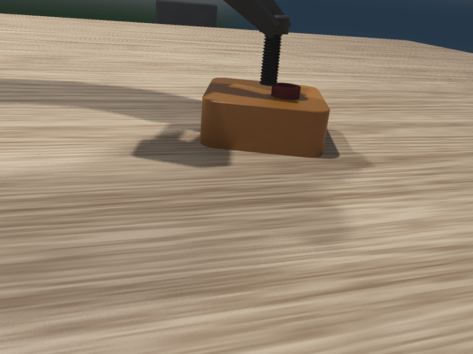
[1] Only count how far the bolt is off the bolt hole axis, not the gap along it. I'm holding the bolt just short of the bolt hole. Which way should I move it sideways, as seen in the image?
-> Right.

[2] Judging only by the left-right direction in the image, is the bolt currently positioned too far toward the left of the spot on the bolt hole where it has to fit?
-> Yes

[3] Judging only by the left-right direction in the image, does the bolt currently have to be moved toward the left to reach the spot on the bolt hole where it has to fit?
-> No
